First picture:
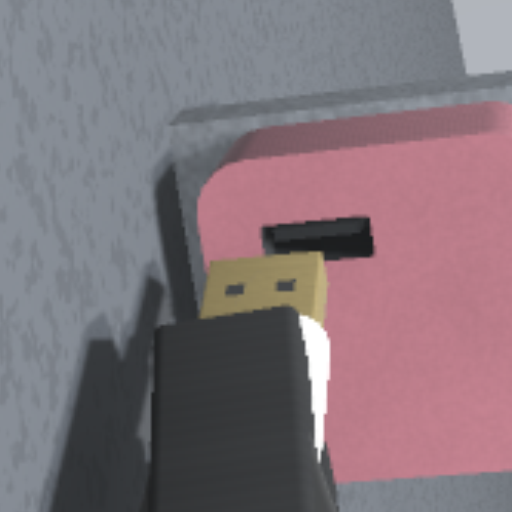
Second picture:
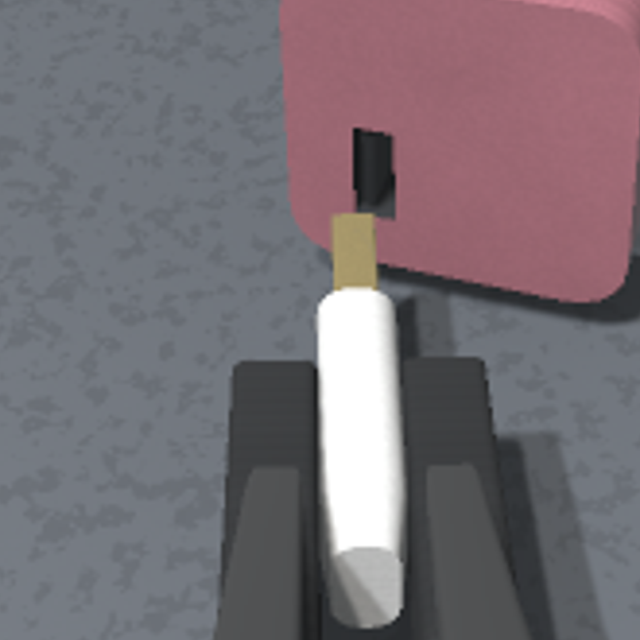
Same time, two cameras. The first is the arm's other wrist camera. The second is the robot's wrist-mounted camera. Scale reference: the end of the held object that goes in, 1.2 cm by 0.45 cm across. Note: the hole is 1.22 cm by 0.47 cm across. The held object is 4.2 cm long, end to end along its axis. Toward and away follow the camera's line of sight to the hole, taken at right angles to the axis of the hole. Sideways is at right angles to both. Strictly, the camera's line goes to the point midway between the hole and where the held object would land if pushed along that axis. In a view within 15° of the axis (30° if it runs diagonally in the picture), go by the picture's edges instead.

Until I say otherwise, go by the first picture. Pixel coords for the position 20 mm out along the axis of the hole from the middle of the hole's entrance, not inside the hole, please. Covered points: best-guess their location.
[293, 301]

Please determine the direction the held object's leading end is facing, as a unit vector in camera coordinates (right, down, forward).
[0.13, -0.47, 0.87]

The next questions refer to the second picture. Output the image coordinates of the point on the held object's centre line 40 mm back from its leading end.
[365, 567]

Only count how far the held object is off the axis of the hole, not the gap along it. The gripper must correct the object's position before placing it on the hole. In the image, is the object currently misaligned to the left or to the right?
To the right

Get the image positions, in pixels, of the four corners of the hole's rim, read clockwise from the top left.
[352, 127], [394, 134], [395, 220], [354, 213]

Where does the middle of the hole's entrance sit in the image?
[373, 174]

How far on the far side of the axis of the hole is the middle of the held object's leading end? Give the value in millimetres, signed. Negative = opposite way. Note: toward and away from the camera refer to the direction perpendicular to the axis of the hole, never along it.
3.9

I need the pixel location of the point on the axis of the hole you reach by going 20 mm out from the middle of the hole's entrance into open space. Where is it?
[316, 298]

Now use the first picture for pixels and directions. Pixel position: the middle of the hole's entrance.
[317, 241]

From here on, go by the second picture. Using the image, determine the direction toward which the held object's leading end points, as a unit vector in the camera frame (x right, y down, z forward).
[0.00, -0.56, 0.83]

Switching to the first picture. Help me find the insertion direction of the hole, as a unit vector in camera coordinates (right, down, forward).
[0.19, -0.16, 0.97]

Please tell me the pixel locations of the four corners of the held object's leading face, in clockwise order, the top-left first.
[209, 259], [321, 249], [328, 283], [217, 293]

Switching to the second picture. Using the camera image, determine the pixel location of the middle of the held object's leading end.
[353, 255]

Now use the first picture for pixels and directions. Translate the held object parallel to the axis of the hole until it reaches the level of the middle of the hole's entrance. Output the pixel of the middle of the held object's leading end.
[280, 247]

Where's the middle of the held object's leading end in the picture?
[268, 271]

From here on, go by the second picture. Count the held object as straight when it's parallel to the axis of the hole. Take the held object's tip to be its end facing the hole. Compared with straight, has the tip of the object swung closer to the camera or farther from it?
farther

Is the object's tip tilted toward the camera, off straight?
No.

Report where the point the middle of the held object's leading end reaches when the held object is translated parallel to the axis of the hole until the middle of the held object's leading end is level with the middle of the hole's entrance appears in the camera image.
[376, 204]

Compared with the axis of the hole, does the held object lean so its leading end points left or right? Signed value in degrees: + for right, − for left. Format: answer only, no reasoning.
-18

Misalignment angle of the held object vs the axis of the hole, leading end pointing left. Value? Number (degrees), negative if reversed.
18

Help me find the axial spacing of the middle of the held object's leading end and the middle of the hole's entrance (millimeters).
8.6 mm

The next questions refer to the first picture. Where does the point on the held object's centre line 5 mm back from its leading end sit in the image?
[264, 301]

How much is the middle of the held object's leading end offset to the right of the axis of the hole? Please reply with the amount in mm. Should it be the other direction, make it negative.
-3.5

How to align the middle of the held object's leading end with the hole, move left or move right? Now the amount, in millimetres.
Right, 3.5 mm
